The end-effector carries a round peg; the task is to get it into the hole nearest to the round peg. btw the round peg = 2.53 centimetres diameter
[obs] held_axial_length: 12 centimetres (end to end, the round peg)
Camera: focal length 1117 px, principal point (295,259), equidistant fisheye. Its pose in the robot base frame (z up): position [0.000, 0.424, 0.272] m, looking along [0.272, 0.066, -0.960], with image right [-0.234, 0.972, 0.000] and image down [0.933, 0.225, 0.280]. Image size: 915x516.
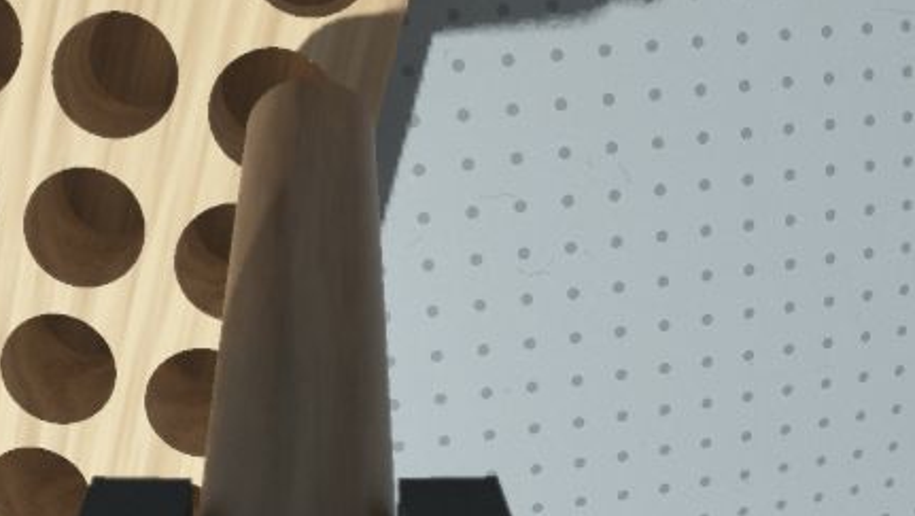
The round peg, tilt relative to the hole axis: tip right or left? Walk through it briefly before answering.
Tip at (310,129)
50 mm back along its center line: (305,280)
If it were straight, that would be at (315,183)
The difference has a component of 8.9 px left
At about 6.29 px/mm, that's 8.9 / 6.29 = 1.4 mm
Its rear end leans asin(1.4 / 50) = 2° that way, so its tip points right
Answer: right
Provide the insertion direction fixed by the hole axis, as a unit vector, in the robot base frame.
[0.00, 0.00, -1.00]
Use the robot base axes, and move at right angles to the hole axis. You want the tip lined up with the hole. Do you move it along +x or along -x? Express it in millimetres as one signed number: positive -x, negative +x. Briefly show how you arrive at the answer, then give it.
Move right ≈ -8.0 mm, along [-0.23, 0.97, 0.00]
Move toward the bottom of the picture ≈ -0.8 mm, along [0.97, 0.23, 0.00]
x: -8.0 × -0.23 + -0.8 × 0.97 = 1.1 mm
Answer: -1.1
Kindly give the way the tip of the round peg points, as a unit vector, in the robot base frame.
[-0.33, -0.05, -0.94]
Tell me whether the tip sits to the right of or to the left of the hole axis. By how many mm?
8.0 mm right
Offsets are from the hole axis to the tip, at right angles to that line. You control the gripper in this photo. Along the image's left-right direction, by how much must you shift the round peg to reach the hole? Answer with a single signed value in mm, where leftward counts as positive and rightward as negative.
+8.0 mm
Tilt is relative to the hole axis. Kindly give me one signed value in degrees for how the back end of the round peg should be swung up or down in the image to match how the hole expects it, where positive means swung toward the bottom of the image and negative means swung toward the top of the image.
-20°
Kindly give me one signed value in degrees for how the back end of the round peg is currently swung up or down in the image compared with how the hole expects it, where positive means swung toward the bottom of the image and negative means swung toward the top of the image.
+20°
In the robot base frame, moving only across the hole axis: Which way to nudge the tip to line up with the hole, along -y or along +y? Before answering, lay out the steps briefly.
Move right ≈ -8.0 mm, along [-0.23, 0.97, 0.00]
Move toward the bottom of the picture ≈ -0.8 mm, along [0.97, 0.23, 0.00]
y: -8.0 × 0.97 + -0.8 × 0.23 = -7.9 mm
Answer: -y
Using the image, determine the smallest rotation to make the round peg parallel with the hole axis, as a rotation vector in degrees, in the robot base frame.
[3, -20, 0]
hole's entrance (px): (272,111)
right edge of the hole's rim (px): (337,111)
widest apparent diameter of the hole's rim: 130 px
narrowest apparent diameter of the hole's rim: 127 px
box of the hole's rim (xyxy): [208, 47, 337, 174]
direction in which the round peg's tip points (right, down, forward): [0.03, -0.59, 0.81]
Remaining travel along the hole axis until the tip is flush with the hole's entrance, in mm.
Hard to tell when looking along the axis: probably 15 to 40 mm. A side view would settle it.
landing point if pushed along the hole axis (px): (309,115)
